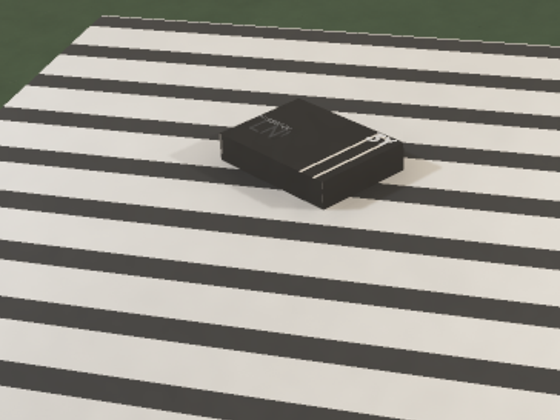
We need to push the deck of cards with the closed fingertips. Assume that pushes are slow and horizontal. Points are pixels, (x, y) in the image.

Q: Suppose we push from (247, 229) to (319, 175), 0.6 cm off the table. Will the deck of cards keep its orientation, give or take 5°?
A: No
